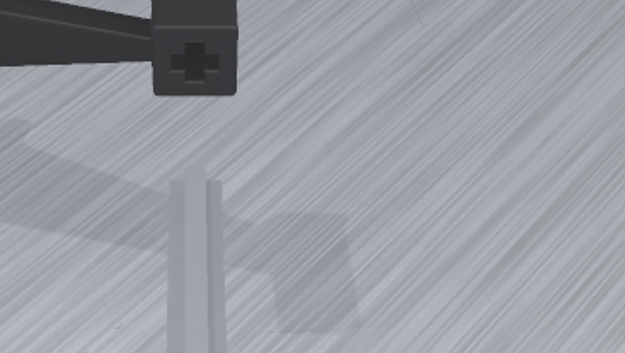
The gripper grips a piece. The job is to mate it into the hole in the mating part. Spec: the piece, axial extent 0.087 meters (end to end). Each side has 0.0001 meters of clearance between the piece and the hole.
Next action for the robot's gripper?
It's lined up and straight, so push it straight in.

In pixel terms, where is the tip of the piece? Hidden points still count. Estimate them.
(195, 187)

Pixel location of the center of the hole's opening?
(194, 63)

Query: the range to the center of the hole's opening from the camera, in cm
20.9 cm

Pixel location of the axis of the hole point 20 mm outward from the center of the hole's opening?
(195, 131)

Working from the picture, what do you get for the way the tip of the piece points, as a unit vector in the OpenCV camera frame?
[-0.02, -0.75, 0.66]

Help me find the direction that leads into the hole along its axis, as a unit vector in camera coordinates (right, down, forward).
[-0.02, -0.75, 0.66]

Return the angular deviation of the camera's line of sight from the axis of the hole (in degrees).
36

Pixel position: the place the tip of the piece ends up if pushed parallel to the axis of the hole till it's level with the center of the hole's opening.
(194, 63)

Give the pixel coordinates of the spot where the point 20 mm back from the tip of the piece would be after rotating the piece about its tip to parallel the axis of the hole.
(196, 274)
